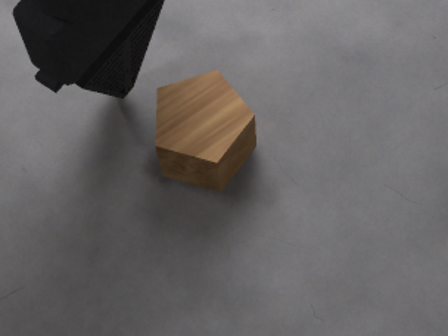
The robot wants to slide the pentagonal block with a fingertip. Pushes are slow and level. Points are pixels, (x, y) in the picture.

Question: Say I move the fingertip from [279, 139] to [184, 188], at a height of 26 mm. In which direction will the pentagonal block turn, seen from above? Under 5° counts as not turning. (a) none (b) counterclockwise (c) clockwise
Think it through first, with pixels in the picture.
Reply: In the picture, it goes mostly left.
The center of mass is at [202, 131].
The push's line passes below the center of mass.
Pushing left, below the center of mass, turns it clockwise.
Answer: c
